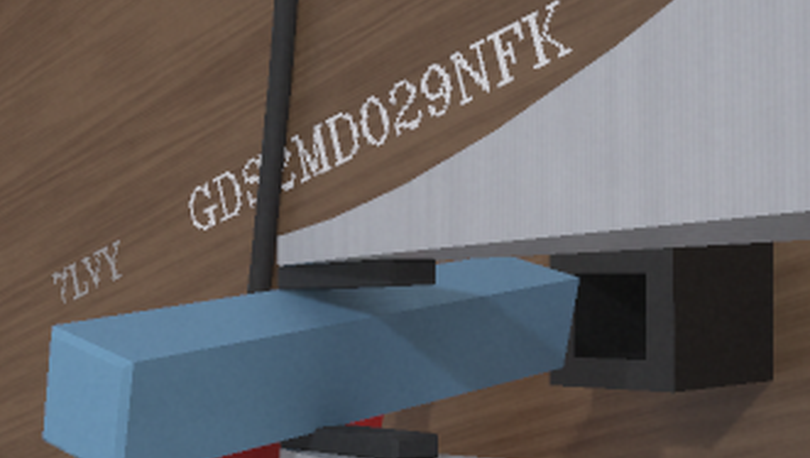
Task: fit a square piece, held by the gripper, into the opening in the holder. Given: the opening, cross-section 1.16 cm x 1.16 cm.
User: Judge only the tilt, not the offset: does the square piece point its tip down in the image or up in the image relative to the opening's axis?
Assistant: Up
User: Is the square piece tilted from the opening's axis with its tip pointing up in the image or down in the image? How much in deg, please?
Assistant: 5° up
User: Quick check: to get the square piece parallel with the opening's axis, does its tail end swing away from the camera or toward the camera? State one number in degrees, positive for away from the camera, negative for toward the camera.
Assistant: +1
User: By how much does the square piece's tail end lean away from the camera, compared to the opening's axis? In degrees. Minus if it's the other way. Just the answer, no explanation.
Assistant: -1
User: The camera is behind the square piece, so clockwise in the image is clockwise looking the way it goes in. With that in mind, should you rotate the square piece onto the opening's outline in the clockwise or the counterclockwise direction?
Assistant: Rotate it in the counterclockwise direction.
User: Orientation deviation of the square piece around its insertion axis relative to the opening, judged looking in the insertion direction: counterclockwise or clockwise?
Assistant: clockwise
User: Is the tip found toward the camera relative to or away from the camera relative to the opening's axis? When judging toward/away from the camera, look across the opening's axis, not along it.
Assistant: Toward
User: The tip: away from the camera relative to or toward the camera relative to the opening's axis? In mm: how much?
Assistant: 7.1 mm toward
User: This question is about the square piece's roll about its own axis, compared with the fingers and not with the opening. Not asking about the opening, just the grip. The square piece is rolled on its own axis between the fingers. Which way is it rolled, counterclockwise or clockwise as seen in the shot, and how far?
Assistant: Clockwise, 17°
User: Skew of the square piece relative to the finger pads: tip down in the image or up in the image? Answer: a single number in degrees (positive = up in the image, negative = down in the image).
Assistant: +7
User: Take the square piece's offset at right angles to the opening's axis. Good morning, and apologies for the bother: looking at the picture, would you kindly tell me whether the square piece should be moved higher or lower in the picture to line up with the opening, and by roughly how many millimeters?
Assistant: Lower, by 1.3 mm
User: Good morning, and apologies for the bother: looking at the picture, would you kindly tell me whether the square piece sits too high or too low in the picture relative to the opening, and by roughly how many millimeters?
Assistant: Too high, by 1.3 mm
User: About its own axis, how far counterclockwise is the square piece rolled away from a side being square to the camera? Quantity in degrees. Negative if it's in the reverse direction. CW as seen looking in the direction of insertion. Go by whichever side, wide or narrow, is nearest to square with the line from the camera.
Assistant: -26
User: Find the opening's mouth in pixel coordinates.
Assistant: x=609, y=316
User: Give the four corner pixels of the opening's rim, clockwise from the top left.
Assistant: x=573, y=273, x=646, y=272, x=646, y=360, x=573, y=357
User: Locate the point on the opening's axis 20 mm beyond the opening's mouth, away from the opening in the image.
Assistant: x=519, y=320
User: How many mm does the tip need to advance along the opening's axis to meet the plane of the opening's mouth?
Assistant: 26.0 mm
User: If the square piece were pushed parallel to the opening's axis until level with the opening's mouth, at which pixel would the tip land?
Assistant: x=654, y=303
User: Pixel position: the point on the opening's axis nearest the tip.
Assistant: x=489, y=322
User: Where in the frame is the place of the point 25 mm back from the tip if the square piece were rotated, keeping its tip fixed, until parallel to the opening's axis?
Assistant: x=398, y=315
